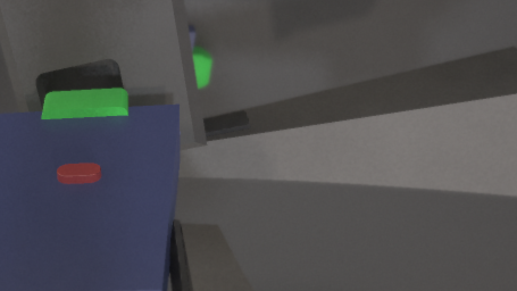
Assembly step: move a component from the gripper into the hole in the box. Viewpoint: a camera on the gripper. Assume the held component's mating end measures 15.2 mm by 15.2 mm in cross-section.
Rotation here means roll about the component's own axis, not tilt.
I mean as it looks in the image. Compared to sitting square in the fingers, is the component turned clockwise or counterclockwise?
Counterclockwise
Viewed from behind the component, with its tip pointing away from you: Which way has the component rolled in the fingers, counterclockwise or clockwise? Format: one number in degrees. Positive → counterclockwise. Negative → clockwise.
6.5
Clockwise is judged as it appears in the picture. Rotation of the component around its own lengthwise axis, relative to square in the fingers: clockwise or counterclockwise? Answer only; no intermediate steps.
Counterclockwise
